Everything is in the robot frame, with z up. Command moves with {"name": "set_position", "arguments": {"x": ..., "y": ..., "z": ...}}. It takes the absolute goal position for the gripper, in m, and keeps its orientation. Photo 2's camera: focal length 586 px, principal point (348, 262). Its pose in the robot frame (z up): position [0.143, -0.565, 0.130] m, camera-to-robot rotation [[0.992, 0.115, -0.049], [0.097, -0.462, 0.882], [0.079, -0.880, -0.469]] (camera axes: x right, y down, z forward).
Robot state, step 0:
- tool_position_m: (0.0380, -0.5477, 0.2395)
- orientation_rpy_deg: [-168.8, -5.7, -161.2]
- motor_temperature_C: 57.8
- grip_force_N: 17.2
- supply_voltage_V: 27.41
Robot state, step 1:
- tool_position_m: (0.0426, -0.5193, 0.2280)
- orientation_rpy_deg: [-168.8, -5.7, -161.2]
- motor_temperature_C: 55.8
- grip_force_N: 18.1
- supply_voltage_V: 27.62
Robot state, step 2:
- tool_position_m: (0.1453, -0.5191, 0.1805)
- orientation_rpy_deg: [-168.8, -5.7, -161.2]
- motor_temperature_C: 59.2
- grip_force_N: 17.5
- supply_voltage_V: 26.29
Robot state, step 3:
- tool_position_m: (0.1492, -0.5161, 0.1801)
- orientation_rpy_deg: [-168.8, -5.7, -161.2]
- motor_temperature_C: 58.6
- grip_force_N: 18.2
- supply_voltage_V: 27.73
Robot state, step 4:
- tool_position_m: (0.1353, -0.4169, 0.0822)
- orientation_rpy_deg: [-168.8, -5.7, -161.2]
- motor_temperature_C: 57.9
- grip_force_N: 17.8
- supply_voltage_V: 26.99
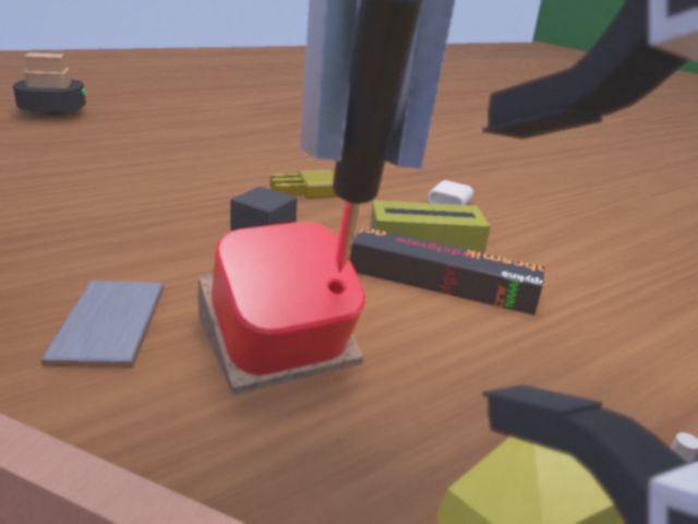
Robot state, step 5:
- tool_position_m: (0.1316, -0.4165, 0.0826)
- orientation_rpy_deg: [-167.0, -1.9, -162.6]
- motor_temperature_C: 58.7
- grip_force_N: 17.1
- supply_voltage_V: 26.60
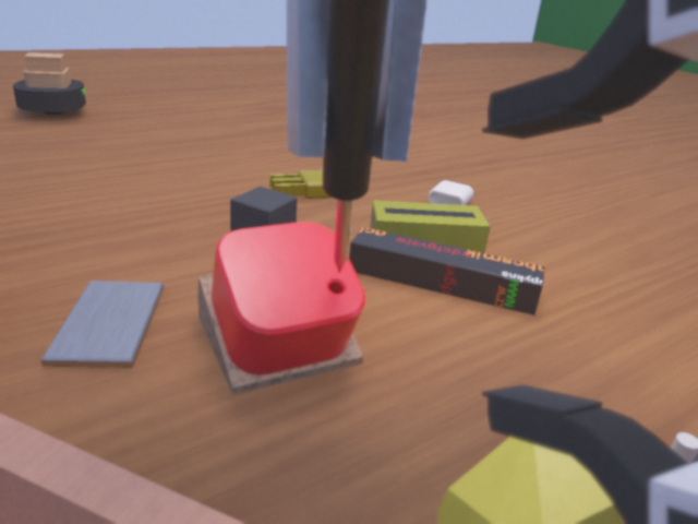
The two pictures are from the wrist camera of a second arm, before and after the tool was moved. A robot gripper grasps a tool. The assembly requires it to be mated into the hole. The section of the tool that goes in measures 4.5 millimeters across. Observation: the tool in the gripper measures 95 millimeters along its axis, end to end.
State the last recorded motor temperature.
58.7 C

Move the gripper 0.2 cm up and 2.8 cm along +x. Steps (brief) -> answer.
Now at (0.1316, -0.4165, 0.0826)
Move by (0.0280, 0.0000, 0.0020)
x: 0.1316 + 0.0280 = 0.1596
y: -0.4165 + 0.0000 = -0.4165
z: 0.0826 + 0.0020 = 0.0846
=> {"name": "set_position", "arguments": {"x": 0.1596, "y": -0.4165, "z": 0.0846}}

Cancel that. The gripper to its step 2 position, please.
{"name": "set_position", "arguments": {"x": 0.1453, "y": -0.5191, "z": 0.1805}}
